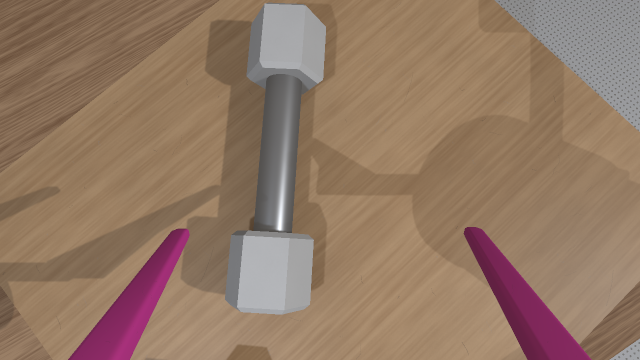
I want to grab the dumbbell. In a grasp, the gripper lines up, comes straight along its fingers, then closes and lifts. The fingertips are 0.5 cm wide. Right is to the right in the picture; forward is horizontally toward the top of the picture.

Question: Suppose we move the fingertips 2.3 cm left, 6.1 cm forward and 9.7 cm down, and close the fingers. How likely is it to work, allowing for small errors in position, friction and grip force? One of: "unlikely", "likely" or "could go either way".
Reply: could go either way

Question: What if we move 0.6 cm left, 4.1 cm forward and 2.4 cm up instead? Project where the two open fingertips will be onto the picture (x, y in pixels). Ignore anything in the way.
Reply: (151, 102) and (464, 98)

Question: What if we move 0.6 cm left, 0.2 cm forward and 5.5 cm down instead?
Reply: (216, 231) and (411, 230)

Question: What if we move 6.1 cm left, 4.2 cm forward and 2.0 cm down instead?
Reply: (73, 138) and (299, 135)

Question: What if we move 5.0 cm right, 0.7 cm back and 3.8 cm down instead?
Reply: (326, 249) and (544, 248)
